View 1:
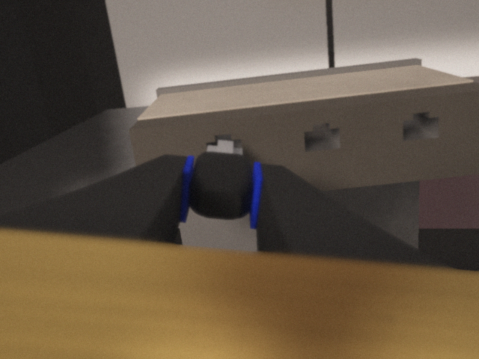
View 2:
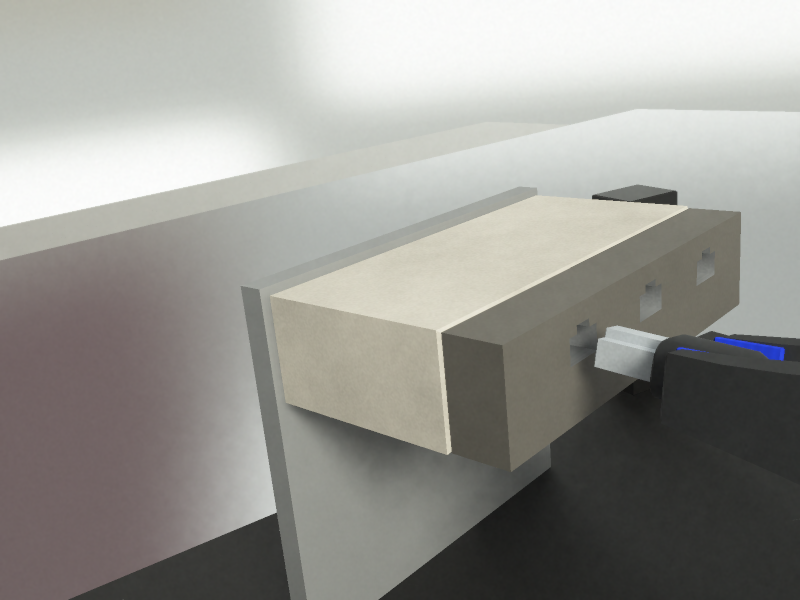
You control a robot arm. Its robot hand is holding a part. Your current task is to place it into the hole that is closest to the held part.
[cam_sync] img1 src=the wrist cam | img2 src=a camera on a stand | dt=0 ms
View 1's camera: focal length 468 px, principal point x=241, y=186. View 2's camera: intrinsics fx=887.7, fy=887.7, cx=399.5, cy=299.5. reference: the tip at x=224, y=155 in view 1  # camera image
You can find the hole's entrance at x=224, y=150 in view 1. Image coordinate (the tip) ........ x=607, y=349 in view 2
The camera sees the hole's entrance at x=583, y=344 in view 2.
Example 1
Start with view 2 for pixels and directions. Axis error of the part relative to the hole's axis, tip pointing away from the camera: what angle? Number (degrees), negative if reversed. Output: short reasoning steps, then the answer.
Tip at x=607, y=349
10 mm back along its center line: x=647, y=359
If it were straight, that would be at x=647, y=357
The difference has a component of 0.3 px away from the camera
At about 1.95 px/mm, that's 0.3 / 1.95 = 0.2 mm
Its tail end leans asin(0.2 / 10) = 1° that way, so its tip points towards the camera
Answer: -1
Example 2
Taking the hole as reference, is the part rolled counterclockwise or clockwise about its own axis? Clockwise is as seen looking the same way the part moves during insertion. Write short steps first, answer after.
Across its tip, its midline runs from x=605, y=367 to x=610, y=331
Matched to the hole, that would run from x=607, y=366 to x=608, y=331
So it's rolled about 12° clockwise
Answer: clockwise
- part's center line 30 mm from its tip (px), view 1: x=221, y=192
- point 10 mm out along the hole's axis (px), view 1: x=224, y=159
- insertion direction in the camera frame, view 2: [-0.74, -0.14, 0.66]
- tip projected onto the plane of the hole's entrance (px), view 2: x=583, y=344
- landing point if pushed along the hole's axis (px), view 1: x=224, y=150
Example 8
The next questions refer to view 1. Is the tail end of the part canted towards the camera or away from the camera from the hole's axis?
away
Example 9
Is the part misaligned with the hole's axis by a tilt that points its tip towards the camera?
yes
